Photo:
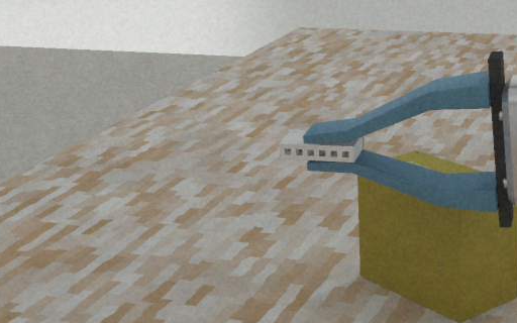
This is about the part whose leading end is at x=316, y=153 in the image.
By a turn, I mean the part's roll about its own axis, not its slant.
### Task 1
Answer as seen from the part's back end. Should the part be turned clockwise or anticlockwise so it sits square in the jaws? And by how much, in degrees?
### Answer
4° clockwise
